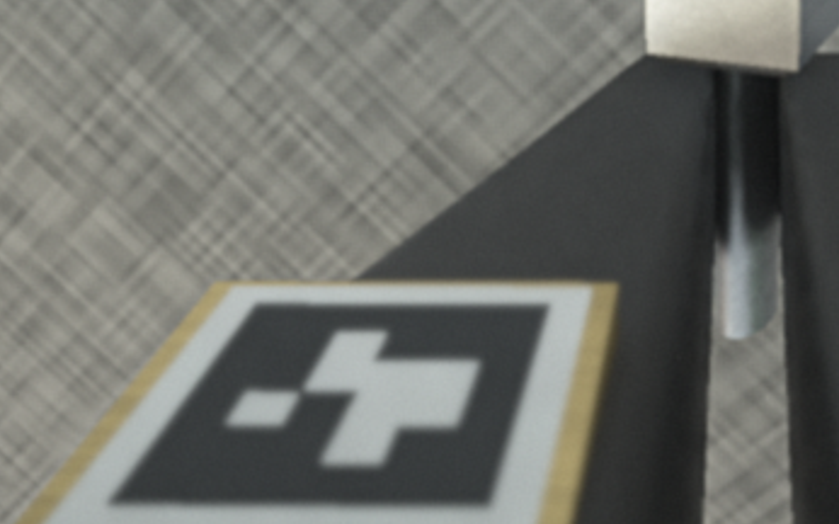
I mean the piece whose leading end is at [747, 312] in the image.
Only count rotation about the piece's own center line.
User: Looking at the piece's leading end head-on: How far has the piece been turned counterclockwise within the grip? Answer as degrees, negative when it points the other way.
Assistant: 19
